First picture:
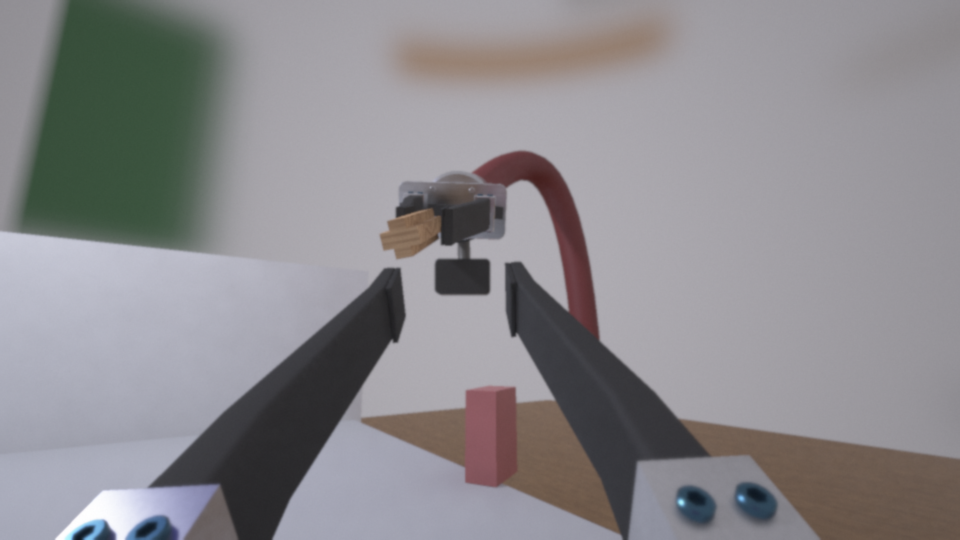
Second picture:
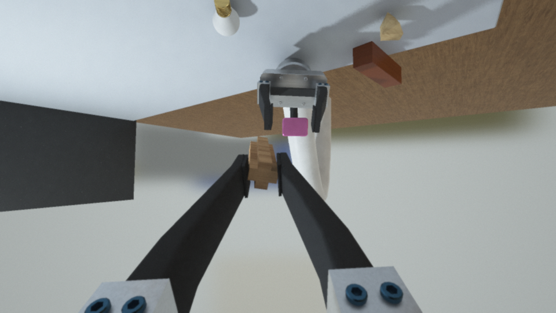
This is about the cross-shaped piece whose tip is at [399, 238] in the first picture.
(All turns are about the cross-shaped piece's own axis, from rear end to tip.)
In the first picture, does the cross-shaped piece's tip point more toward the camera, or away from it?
toward
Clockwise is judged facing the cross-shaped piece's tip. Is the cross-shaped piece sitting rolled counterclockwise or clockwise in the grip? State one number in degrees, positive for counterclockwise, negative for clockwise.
+13
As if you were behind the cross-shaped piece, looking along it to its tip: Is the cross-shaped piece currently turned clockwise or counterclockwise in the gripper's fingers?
clockwise
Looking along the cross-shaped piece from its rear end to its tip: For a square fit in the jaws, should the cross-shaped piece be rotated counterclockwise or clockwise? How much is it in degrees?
counterclockwise, 13°
